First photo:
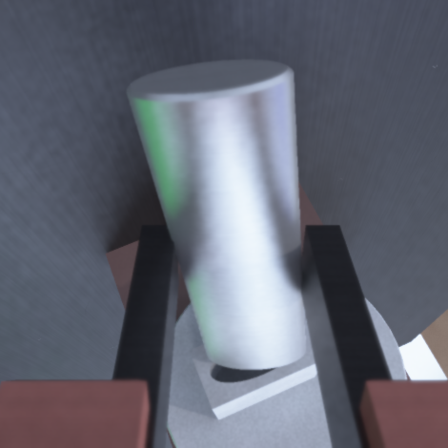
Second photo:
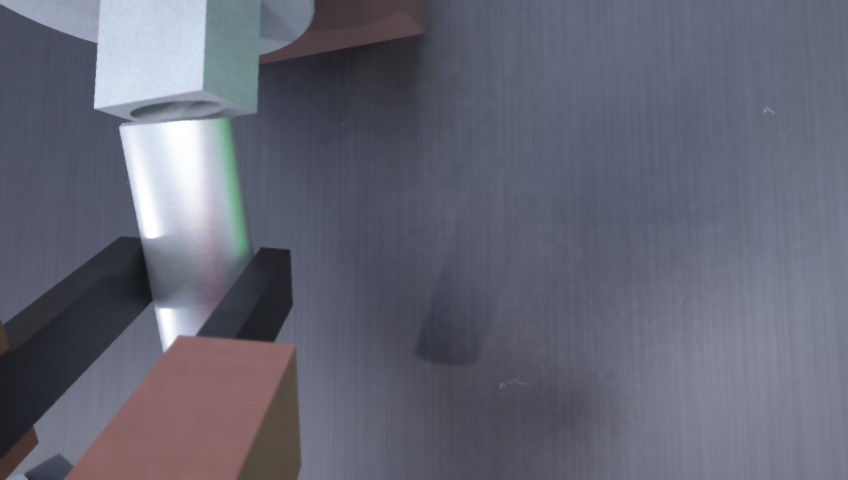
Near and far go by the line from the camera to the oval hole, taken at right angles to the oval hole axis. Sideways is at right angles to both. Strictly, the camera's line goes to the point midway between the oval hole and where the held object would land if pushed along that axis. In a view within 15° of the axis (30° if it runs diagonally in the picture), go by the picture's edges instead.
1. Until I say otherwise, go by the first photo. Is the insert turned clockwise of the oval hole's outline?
Yes.
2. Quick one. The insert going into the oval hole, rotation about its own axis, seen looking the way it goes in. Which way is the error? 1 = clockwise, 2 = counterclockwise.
1
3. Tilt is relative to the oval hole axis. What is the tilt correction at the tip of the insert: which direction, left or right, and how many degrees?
Left, 5°
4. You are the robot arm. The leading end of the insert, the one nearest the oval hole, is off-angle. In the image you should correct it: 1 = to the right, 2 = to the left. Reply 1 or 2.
2
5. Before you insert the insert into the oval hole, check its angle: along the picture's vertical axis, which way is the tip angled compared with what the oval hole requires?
Down
